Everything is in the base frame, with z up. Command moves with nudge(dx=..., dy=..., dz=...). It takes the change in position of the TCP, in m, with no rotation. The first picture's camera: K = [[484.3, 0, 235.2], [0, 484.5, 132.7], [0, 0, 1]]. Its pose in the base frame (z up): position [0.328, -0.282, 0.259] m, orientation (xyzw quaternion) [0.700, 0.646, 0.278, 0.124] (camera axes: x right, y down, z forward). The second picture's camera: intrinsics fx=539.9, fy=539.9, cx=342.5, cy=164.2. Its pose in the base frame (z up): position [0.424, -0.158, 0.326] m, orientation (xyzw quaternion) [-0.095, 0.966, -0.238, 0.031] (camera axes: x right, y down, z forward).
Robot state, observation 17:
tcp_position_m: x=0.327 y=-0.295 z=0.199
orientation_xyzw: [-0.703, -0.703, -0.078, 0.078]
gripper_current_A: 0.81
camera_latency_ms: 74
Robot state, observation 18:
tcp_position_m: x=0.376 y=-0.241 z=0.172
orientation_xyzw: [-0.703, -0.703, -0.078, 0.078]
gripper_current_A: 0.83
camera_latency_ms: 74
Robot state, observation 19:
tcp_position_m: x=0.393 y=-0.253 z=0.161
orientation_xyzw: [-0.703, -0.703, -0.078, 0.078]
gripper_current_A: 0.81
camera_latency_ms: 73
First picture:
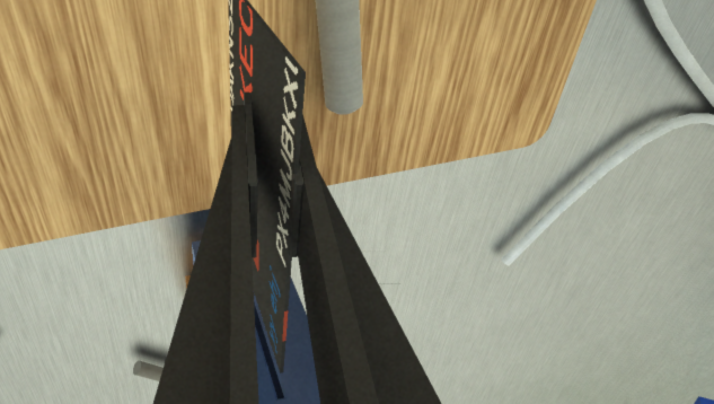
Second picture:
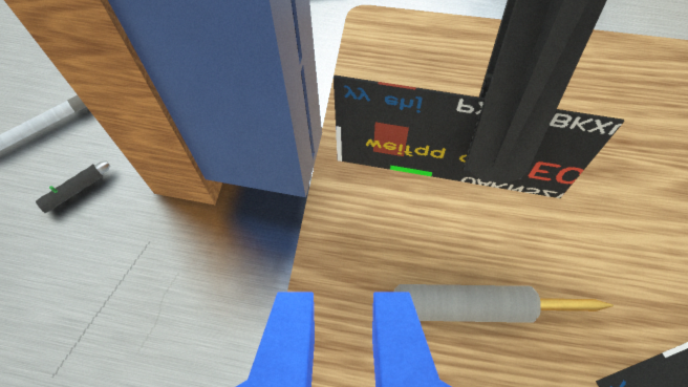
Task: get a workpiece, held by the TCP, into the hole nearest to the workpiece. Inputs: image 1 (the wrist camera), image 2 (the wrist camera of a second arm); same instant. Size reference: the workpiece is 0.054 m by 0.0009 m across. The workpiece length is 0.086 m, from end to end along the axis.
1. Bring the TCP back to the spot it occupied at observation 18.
nudge(dx=-0.017, dy=0.012, dz=0.011)
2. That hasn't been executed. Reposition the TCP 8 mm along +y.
nudge(dx=0.000, dy=0.008, dz=0.000)
